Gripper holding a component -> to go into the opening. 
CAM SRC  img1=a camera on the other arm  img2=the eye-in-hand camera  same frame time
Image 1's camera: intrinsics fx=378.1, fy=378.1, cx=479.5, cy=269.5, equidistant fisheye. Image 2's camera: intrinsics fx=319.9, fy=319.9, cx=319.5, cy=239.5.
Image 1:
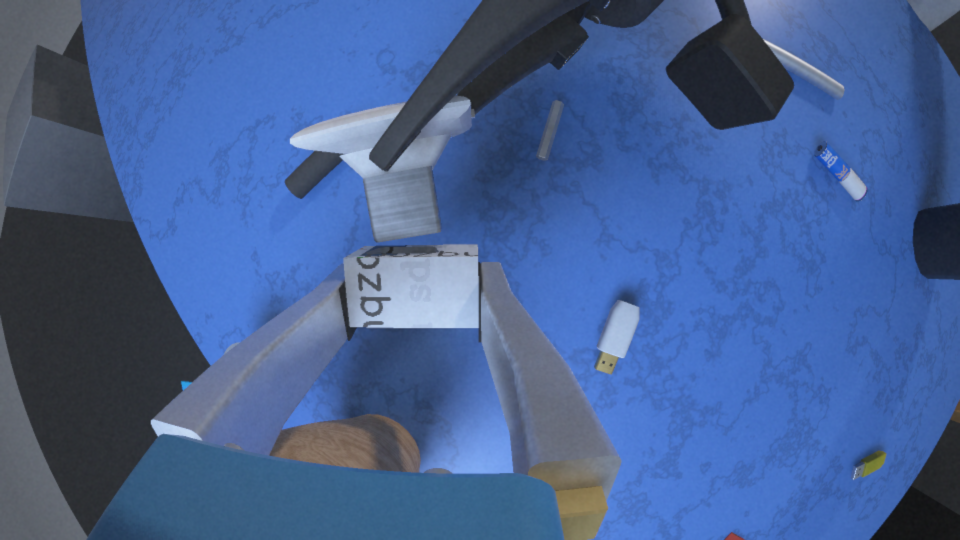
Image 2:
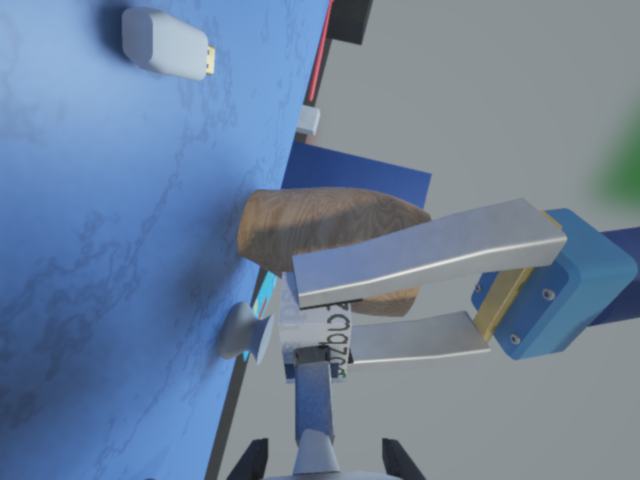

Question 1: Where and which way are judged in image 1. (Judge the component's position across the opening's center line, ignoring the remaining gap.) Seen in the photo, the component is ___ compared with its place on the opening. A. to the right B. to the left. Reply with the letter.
A
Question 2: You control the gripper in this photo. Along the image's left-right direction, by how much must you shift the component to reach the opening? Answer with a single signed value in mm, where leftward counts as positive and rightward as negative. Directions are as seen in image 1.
+3 mm
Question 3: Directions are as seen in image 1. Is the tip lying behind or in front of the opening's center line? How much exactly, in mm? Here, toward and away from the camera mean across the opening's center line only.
1 mm in front
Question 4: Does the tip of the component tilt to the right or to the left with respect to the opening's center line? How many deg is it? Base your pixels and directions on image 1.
8° right
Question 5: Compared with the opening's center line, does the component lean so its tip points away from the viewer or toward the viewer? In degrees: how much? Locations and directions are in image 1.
0°
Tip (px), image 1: [410, 234]
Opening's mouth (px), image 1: [404, 250]
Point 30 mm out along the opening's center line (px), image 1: [401, 169]
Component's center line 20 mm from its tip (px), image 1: [400, 181]
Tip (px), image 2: [312, 372]
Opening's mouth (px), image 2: [311, 362]
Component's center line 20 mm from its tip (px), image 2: [314, 430]
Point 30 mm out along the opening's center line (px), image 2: [312, 445]
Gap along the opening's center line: 6 mm
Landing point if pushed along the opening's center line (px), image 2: [312, 359]
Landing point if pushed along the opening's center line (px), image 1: [410, 250]
